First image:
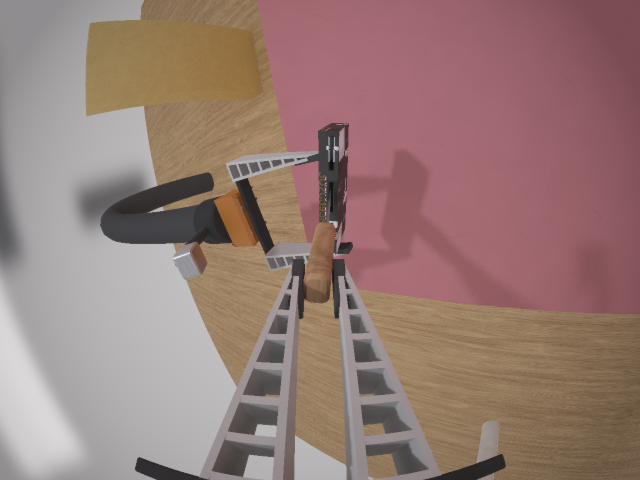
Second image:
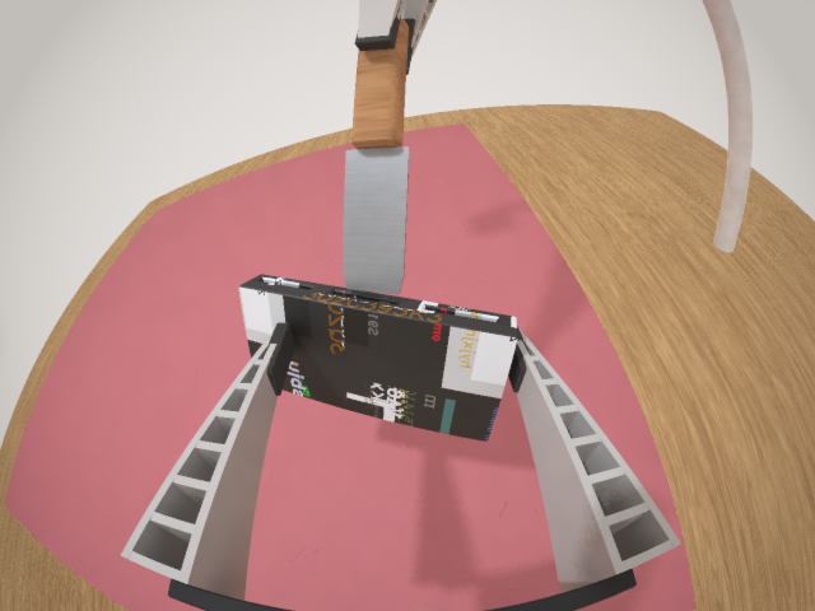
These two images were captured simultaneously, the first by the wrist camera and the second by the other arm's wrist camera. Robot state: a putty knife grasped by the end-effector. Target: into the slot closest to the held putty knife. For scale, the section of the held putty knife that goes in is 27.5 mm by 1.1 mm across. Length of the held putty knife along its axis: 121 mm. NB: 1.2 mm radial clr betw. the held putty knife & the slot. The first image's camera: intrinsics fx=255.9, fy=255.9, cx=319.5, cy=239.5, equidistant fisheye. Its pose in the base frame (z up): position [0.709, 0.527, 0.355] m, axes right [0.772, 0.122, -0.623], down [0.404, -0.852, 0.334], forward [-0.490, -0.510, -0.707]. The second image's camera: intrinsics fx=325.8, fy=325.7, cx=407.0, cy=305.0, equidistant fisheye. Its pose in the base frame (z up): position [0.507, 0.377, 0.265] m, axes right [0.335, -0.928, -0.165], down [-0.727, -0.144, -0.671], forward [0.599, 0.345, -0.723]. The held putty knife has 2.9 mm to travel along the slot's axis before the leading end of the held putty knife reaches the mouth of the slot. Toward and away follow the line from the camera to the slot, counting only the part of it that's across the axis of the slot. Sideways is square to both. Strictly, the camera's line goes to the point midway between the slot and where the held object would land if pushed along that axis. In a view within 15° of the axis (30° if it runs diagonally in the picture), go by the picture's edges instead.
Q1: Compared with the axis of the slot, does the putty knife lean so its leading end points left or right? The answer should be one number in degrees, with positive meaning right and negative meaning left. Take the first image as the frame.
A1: -7
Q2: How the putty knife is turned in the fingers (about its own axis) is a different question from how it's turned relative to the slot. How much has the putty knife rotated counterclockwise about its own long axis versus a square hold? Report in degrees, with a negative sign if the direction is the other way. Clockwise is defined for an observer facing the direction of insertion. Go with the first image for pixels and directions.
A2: -3
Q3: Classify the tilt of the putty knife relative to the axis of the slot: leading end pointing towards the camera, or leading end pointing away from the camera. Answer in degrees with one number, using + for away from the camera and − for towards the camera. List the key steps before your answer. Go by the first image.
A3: If it were straight, the putty knife would be seen about 28° from end-on
It's seen about 22° from end-on
Its back end leans 28 - 22 = 6° towards the camera, so its leading end points away from the camera
=> 6
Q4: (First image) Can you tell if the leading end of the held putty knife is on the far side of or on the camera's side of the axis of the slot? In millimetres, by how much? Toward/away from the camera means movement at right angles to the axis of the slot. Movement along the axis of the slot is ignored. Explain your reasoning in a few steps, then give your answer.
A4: The first image: leading end at (330, 202), slot at (331, 198)
The second image: leading end at (372, 291), slot at (364, 296)
Let g be the gap along the axis, d the offset away from the first image's camera, and s the offset to the right in the first image
s ≈ 1.3 mm
In the first image it looks 4.4 mm out along the axis: 0.45 g + 0.89 d - 0.01 s = 4.4
In the second image it looks 2.1 mm out along the axis: 0.92 g - 0.29 d + 0.28 s = 2.1
Solving: g = 3.0 mm, d = 3.5 mm
=> 3.5 mm to the far side
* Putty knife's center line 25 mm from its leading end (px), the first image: (328, 214)
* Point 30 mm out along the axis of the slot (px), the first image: (323, 212)
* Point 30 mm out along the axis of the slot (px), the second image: (365, 227)
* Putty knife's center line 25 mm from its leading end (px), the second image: (373, 232)
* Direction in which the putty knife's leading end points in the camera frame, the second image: [-0.04, 0.96, 0.27]
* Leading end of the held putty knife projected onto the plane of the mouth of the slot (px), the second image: (372, 298)
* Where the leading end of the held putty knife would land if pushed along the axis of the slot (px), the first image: (330, 201)
